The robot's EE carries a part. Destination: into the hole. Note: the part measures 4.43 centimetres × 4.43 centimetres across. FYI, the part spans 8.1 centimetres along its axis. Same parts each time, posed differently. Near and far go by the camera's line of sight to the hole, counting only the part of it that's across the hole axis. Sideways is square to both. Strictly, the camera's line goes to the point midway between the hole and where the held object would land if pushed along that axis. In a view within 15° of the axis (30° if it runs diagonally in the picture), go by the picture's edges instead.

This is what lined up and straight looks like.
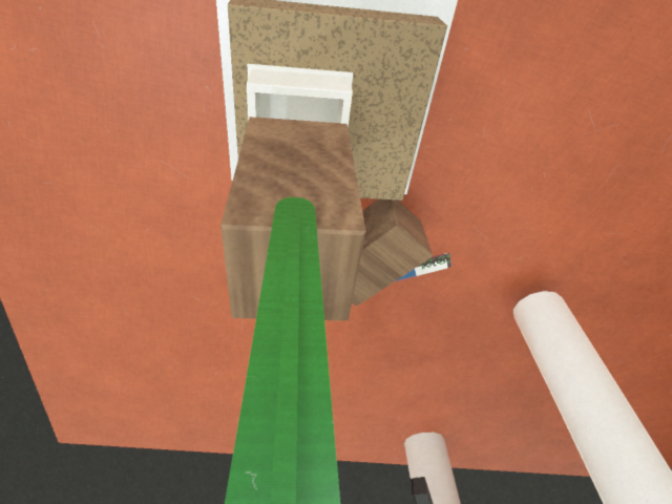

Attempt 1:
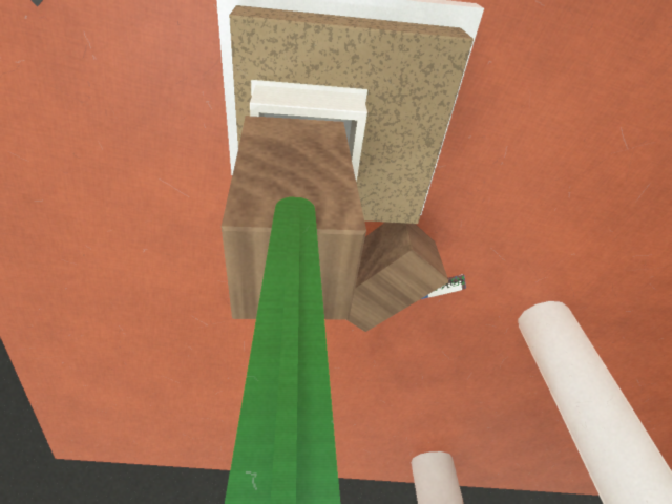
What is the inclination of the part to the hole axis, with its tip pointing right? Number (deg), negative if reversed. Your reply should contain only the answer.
-2
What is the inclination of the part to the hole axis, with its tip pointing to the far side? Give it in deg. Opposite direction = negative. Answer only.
-1
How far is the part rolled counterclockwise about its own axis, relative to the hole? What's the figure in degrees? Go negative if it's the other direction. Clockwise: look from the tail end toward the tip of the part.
0
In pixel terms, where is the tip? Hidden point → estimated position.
(293, 161)
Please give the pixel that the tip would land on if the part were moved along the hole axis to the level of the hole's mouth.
(293, 160)

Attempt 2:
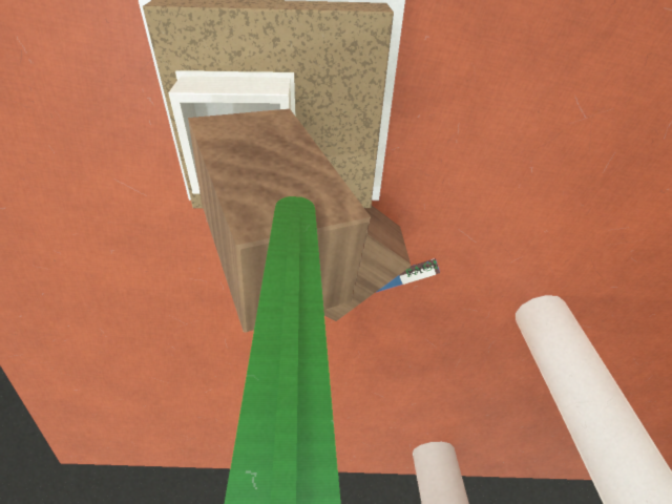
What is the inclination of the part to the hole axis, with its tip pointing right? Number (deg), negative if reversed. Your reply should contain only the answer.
-22
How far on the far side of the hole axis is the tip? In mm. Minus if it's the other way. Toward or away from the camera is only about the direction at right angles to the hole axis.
-3
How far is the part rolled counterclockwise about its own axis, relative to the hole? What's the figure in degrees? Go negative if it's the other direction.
-4
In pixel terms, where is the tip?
(243, 156)
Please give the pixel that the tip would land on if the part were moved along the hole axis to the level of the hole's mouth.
(245, 146)

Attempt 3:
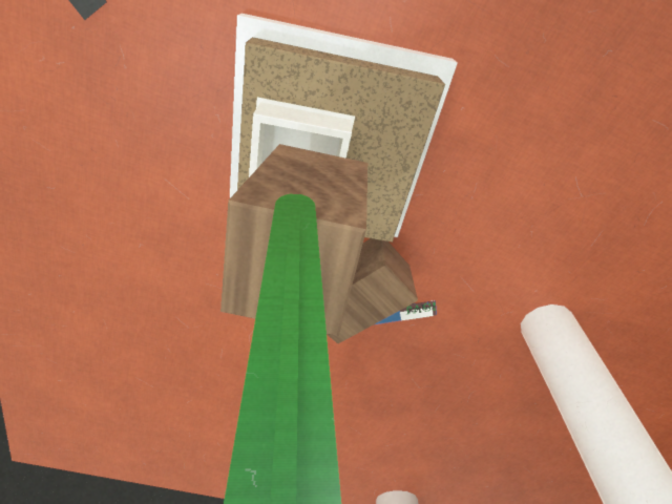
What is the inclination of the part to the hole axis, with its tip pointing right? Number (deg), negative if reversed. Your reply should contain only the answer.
5
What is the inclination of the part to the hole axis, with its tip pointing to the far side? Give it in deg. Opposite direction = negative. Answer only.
7
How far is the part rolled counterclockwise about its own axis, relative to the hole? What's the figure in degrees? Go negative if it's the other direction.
0
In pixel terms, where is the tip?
(316, 194)
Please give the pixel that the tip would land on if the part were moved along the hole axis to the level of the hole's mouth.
(318, 172)

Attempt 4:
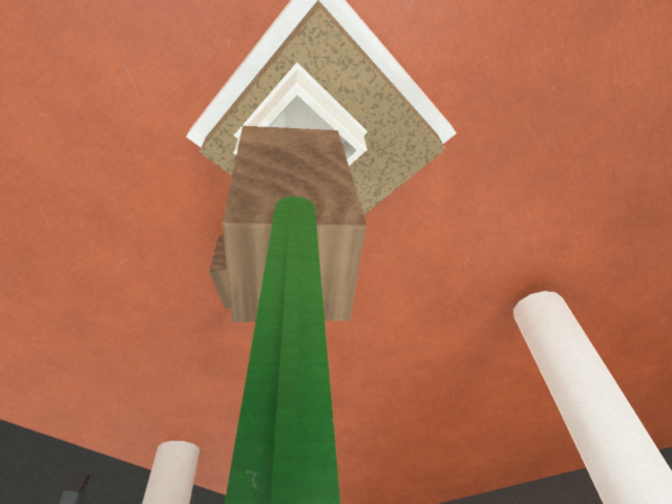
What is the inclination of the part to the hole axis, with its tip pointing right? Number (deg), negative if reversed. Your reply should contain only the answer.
-3
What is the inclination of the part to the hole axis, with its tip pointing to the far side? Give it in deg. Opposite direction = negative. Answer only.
4
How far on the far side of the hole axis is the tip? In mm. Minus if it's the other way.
-4
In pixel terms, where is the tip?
(289, 170)
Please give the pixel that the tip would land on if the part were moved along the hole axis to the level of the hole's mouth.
(291, 144)

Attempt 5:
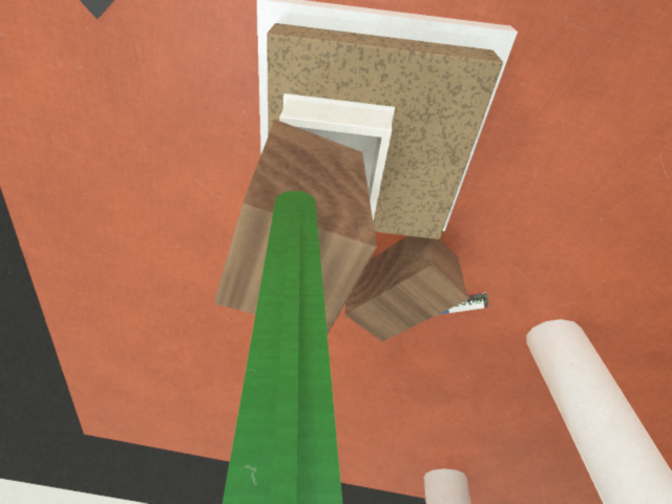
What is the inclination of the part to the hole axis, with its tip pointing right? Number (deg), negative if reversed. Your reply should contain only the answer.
-3
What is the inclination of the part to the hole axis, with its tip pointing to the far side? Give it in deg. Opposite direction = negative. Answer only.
6
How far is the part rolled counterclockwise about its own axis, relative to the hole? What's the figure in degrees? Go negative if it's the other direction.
-16
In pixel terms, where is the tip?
(304, 175)
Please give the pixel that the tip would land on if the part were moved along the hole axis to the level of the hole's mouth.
(305, 170)

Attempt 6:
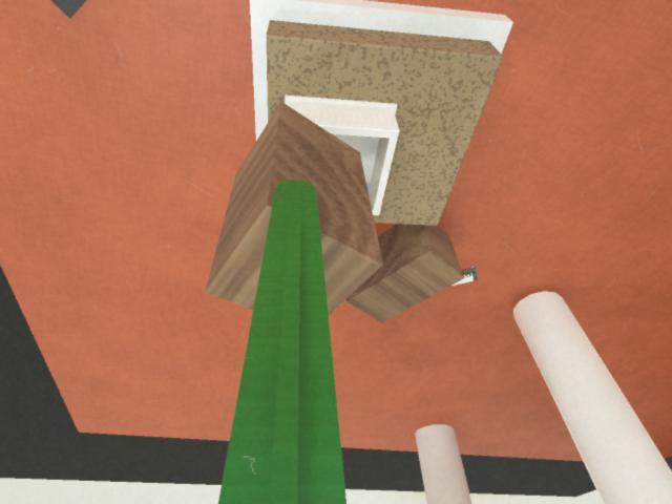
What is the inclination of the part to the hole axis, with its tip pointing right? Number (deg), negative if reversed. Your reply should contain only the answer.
0
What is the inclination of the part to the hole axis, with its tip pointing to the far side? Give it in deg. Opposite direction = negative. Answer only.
4
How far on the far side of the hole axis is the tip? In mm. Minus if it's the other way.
-9
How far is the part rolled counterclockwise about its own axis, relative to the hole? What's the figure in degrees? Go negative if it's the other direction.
-30
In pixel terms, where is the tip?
(297, 162)
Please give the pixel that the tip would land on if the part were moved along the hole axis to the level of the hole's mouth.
(297, 159)

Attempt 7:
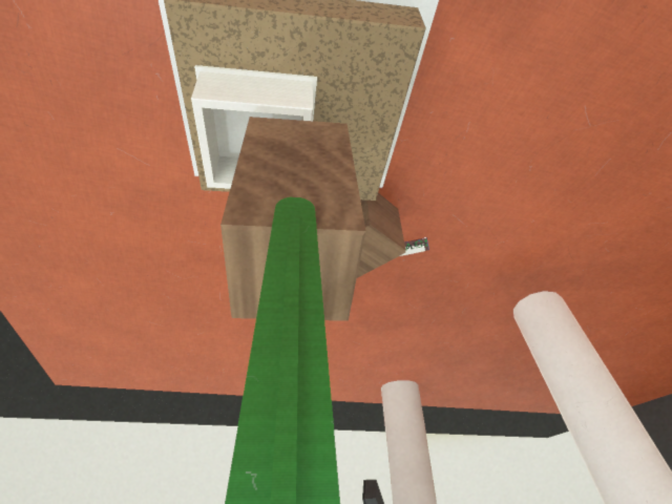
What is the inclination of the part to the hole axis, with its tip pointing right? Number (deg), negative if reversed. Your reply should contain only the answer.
1
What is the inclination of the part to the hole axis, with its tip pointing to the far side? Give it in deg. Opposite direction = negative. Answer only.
11
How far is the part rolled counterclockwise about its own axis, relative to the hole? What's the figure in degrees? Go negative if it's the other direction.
1
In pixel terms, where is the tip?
(297, 162)
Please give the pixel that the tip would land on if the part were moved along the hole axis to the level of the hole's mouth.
(297, 155)
